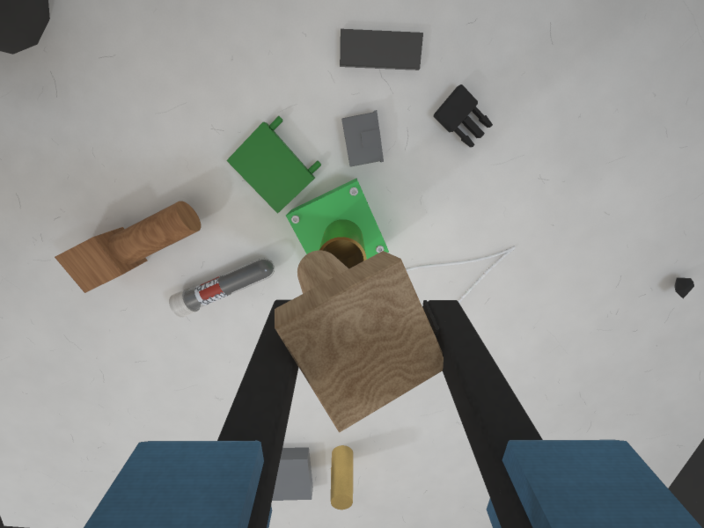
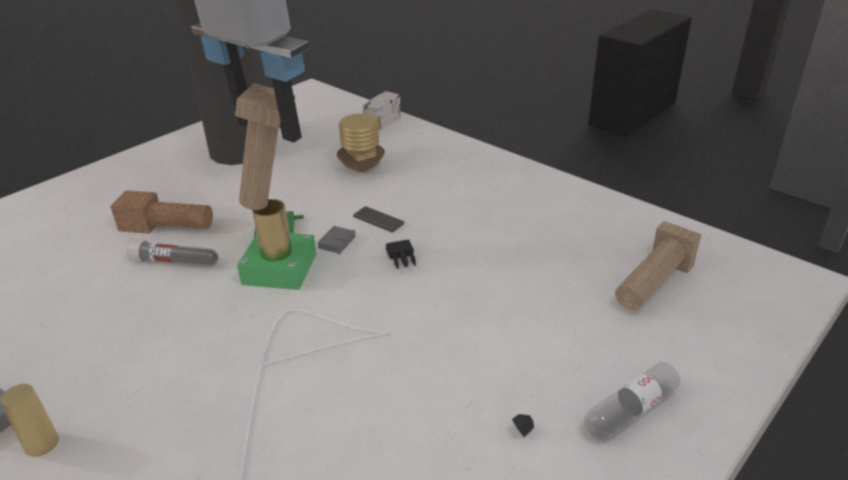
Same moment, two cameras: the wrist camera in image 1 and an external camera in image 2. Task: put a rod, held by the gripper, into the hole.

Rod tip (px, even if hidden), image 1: (319, 271)
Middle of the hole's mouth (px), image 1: (341, 261)
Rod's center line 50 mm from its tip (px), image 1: (333, 294)
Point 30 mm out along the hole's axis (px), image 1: (340, 280)
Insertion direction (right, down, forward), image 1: [-0.01, -0.36, 0.93]
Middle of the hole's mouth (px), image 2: (268, 207)
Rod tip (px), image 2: (253, 202)
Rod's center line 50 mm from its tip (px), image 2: (259, 155)
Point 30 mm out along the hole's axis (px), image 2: (263, 178)
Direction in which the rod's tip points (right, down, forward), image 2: [-0.24, 0.80, 0.55]
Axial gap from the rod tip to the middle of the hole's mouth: 3.2 mm
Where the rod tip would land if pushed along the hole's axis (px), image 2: (253, 205)
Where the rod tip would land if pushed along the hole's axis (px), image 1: (319, 269)
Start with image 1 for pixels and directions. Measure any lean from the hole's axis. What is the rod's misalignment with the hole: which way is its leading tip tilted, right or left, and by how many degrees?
Left, 11 degrees
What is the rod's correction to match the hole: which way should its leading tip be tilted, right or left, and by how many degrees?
Right, 11 degrees
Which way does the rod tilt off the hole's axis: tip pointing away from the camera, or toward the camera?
Away
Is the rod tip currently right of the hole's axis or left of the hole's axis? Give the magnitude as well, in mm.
Left, 12.4 mm
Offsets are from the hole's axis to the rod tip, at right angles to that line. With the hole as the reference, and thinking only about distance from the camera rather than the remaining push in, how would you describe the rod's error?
Further from the camera than the target
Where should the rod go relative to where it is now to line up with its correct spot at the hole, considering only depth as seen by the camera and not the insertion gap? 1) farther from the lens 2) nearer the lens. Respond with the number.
2
